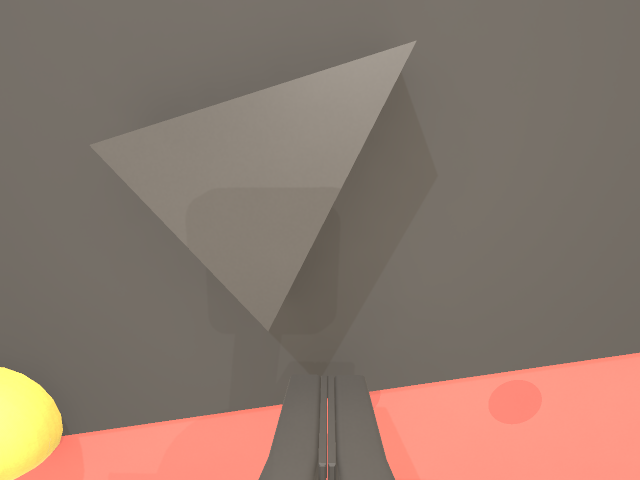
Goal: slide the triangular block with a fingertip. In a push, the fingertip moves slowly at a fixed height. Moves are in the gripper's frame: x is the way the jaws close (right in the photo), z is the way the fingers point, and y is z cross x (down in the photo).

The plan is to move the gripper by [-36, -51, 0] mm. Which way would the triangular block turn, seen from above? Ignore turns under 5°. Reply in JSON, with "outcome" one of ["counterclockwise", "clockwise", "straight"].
{"outcome": "clockwise"}

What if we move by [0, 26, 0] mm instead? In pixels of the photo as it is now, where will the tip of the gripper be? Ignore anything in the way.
[327, 465]

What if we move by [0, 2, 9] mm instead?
[327, 382]

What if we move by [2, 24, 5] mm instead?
[333, 446]

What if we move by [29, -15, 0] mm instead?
[429, 352]
